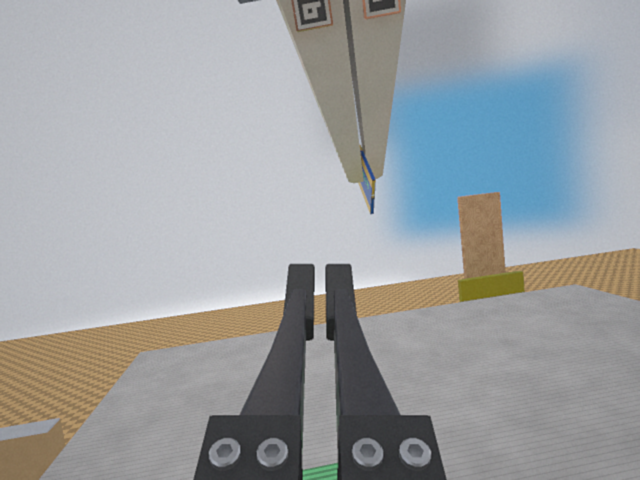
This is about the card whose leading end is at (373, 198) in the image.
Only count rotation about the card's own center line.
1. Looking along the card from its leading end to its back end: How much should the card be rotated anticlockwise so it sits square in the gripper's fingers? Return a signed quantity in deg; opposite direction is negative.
4
